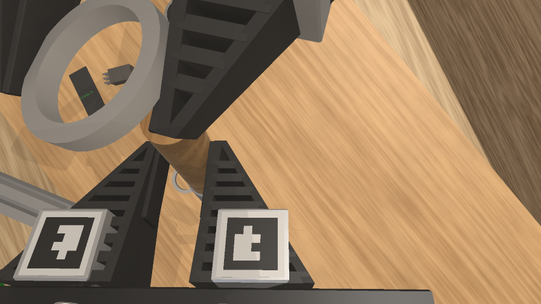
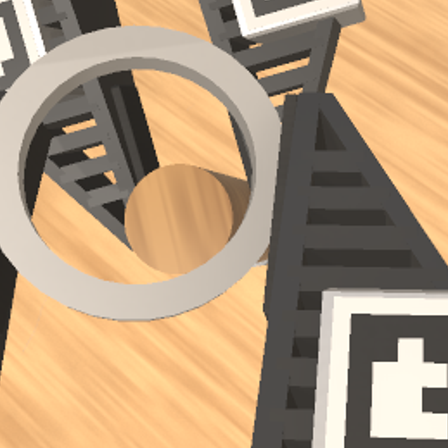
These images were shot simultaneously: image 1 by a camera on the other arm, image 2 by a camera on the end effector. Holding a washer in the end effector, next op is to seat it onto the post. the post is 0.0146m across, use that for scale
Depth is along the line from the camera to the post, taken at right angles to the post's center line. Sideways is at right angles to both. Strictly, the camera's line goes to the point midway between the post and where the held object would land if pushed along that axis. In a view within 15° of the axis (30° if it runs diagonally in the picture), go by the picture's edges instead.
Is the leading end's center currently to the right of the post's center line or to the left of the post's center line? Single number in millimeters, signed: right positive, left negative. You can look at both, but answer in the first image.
-4.9
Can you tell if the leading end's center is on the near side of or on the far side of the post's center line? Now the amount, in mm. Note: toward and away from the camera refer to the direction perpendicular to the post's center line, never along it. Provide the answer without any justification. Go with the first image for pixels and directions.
near side, 0.4 mm
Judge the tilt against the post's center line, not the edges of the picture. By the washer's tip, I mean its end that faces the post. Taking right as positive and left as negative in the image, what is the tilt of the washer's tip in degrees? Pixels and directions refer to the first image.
16°
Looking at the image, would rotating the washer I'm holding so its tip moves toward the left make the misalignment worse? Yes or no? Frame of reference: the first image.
No
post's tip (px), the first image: (168, 118)
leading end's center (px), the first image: (106, 74)
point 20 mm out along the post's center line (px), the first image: (136, 71)
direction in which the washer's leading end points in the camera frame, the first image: [0.34, 0.33, 0.88]
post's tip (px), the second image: (178, 218)
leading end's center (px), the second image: (140, 175)
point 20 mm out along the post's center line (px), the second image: (128, 215)
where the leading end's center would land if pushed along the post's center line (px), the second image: (197, 186)
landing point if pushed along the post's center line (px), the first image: (152, 130)
